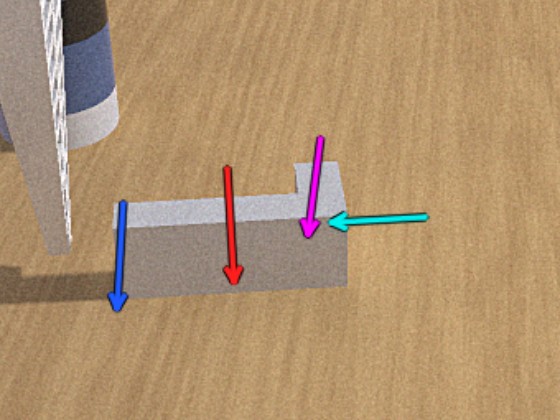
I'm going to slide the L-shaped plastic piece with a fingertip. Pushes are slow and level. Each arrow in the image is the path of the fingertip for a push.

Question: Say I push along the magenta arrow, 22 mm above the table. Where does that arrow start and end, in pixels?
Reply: From (320, 138) to (308, 234)

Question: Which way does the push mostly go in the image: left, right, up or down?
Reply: down

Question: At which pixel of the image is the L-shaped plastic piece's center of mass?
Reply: (249, 238)

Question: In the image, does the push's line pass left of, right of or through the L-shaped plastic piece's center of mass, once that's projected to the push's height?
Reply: Right of it

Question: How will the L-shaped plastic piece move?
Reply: It slides, and turns clockwise by about 35° (seen from above).
